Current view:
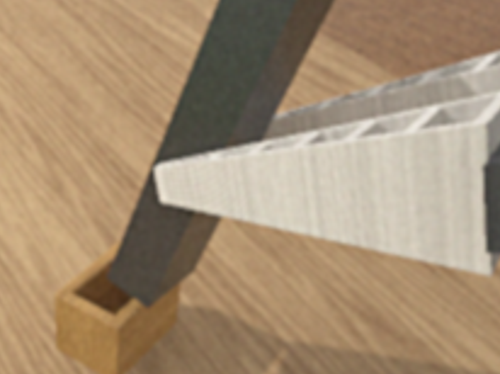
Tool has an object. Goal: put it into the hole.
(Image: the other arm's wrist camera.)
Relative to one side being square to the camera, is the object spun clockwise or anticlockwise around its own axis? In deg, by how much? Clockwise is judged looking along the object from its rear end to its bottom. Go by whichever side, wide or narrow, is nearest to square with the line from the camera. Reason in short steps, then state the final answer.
Across its bottom, its midline runs from [132, 263] to [168, 289]
Square to the camera, that would run from [129, 266] to [171, 286]
So it's rolled about 18° clockwise
Answer: 18° clockwise
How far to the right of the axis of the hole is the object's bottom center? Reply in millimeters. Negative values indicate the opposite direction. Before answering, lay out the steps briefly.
Bottom at [150, 276], hole at [119, 280]
Gap along the axis ≈ 9.0 mm
Pushed straight in, it lands at [149, 291]
Its miss has a component of 30.3 px to the right
Scale that way ≈ 2.19 px/mm
Offset = 30.3 / 2.19 = 13.8 mm
Answer: 13.8
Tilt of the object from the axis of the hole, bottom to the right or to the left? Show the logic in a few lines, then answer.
Bottom at [150, 276]
50 mm back along its center line: [191, 187]
If it were straight, that would be at [157, 180]
The difference has a component of 34.3 px to the right
At about 2.54 px/mm, that's 34.3 / 2.54 = 13.5 mm
Its rear end leans asin(13.5 / 50) = 16° that way, so its bottom points to the left
Answer: Left
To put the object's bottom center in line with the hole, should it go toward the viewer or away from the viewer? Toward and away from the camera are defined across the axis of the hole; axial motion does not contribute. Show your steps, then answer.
Bottom at [150, 276], hole at [119, 280]
Gap along the axis ≈ 9.0 mm
Pushed straight in, it lands at [149, 291]
Its miss has a component of 9.2 px toward the viewer
Scale that way ≈ 1.43 px/mm
Offset = 9.2 / 1.43 = 6.4 mm
Answer: Away
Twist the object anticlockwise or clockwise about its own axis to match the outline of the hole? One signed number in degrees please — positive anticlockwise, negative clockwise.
0
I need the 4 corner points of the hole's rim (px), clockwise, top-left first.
[72, 292], [123, 249], [164, 269], [115, 314]
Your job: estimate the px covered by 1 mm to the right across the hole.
2.2
